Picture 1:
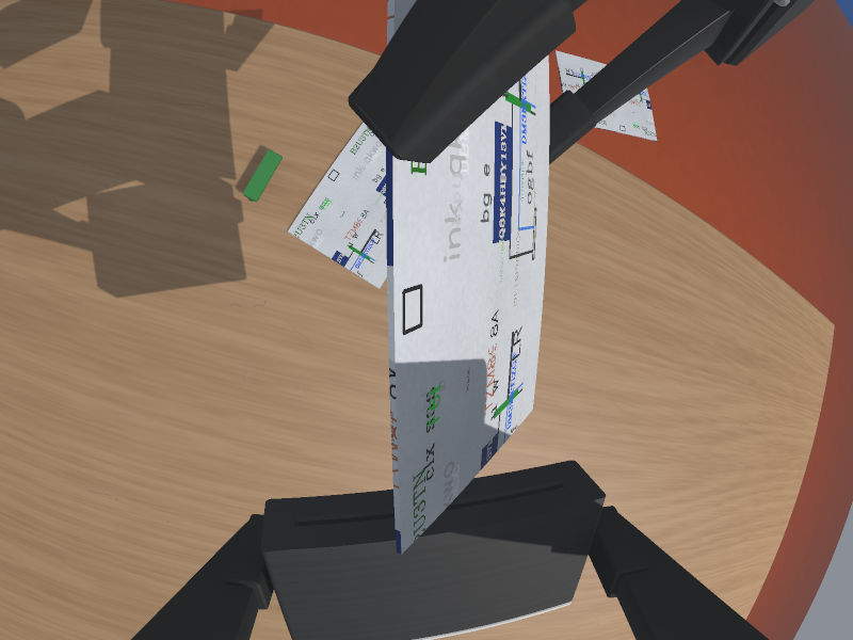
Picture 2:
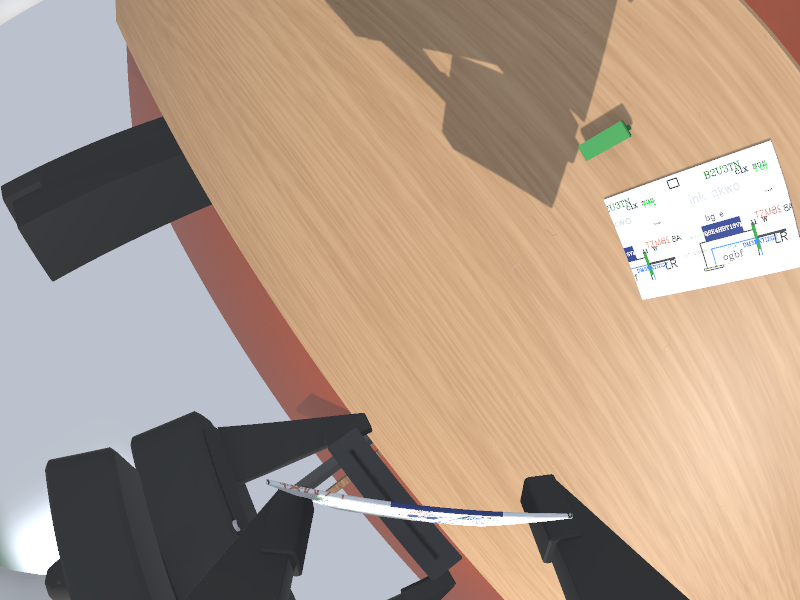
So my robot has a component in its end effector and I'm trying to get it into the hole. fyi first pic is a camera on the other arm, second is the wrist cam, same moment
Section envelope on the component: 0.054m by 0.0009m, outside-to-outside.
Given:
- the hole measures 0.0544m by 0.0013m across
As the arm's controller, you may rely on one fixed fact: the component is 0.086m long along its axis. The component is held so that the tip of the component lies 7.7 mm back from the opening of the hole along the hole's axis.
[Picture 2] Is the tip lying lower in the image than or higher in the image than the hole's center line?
lower
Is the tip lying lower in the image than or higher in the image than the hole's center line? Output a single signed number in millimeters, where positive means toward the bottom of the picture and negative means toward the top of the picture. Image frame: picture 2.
6
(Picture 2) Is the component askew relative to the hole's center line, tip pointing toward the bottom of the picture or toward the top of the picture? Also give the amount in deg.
1 deg down
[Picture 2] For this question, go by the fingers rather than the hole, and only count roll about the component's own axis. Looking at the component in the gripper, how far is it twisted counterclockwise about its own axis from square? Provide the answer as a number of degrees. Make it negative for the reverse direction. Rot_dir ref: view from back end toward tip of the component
-9
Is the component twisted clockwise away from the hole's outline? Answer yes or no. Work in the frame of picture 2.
No
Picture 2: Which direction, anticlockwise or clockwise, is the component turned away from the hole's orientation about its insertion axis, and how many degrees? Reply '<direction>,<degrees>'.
anticlockwise,45
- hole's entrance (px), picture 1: [439, 506]
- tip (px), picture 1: [481, 467]
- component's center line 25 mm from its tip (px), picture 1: [489, 343]
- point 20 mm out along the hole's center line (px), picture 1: [442, 418]
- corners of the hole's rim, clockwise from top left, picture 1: [302, 519], [558, 482], [561, 486], [302, 523]
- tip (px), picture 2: [408, 518]
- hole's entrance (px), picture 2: [392, 504]
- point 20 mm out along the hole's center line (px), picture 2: [391, 501]
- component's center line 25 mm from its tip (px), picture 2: [410, 517]
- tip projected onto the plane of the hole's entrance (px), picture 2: [408, 519]
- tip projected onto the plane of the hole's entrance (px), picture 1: [478, 497]
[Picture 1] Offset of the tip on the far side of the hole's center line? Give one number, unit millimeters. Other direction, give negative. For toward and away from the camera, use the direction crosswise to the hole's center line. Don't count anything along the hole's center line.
4
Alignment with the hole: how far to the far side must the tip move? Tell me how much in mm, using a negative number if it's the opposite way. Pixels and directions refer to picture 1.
-4
